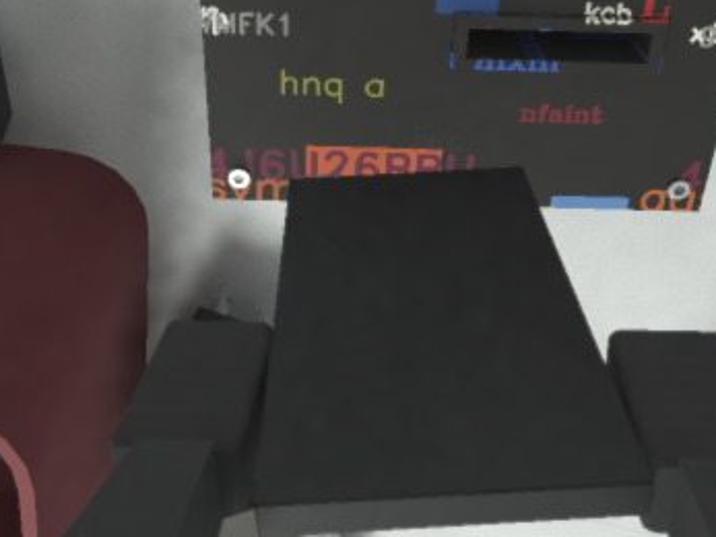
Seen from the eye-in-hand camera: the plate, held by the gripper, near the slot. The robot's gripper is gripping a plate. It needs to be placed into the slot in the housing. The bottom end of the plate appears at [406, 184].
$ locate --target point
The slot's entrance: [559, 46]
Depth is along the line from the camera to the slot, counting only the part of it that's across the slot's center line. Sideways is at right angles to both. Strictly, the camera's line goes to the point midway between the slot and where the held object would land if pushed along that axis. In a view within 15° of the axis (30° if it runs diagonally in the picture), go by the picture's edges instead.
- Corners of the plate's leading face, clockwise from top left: [289, 178], [521, 165], [520, 190], [292, 203]
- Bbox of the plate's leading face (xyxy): [289, 165, 521, 203]
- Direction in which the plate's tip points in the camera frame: [-0.03, -0.42, 0.90]
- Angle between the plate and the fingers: 7 degrees
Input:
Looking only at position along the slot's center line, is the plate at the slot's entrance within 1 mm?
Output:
No
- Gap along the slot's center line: 39 mm
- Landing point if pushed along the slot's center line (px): [395, 67]
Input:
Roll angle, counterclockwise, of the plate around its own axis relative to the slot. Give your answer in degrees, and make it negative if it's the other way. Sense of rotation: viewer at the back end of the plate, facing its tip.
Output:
4
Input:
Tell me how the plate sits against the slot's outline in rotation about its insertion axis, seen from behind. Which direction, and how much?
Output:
Counterclockwise, 4 degrees
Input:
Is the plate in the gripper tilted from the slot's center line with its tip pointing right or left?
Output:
Left
